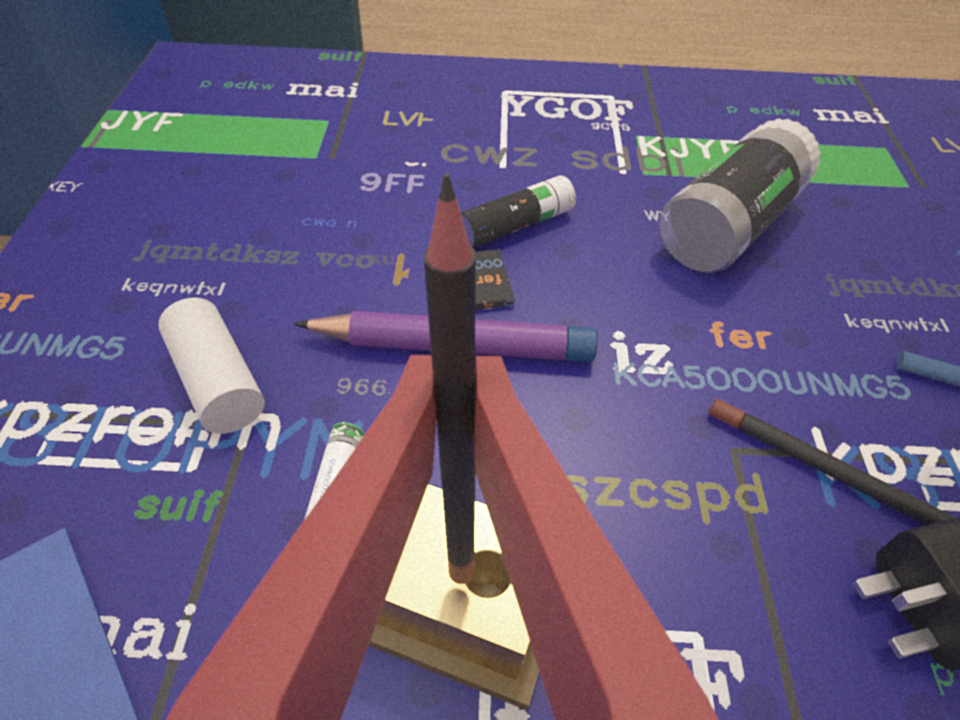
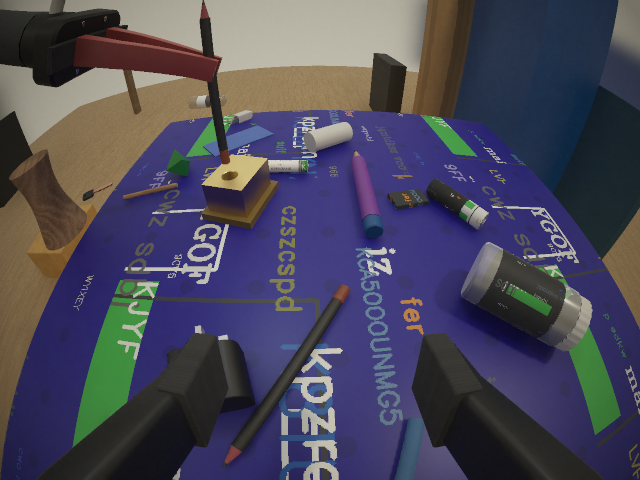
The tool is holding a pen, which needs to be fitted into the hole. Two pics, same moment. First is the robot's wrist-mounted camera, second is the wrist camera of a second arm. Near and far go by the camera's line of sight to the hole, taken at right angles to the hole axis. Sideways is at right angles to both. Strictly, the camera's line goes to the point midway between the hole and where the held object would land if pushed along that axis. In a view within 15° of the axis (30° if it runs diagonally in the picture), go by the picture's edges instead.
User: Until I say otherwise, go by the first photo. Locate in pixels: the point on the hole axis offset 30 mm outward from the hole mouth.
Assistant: [491, 534]
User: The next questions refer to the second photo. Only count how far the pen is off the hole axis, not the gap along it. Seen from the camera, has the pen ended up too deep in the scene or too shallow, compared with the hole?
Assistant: Too deep
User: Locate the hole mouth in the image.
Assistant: [229, 175]
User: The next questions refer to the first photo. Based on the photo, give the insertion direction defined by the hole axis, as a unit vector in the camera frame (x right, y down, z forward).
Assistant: [-0.03, 0.63, 0.77]
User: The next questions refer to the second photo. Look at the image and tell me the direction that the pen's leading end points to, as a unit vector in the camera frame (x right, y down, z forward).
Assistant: [-0.01, 0.71, 0.70]
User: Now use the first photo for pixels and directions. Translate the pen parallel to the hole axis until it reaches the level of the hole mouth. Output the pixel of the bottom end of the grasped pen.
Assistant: [461, 583]
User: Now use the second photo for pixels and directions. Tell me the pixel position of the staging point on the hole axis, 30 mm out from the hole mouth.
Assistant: [223, 147]
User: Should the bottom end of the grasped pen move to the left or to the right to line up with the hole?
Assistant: Right
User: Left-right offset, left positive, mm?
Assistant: 1 mm
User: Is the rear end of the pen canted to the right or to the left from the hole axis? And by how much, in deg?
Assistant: 0°
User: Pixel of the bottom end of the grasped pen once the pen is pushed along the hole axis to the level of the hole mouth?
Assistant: [227, 170]
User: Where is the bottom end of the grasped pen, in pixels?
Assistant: [226, 162]
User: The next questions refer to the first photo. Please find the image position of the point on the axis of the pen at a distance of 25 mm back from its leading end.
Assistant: [460, 539]
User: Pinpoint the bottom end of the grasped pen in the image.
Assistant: [461, 572]
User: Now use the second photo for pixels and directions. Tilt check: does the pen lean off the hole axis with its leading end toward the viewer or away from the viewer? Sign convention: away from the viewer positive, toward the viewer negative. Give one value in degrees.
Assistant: -1
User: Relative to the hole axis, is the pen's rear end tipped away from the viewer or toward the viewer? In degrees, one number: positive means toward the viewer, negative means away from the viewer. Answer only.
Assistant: -1
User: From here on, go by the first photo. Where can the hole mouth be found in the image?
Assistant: [487, 573]
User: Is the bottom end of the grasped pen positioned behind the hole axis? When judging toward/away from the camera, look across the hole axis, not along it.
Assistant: No
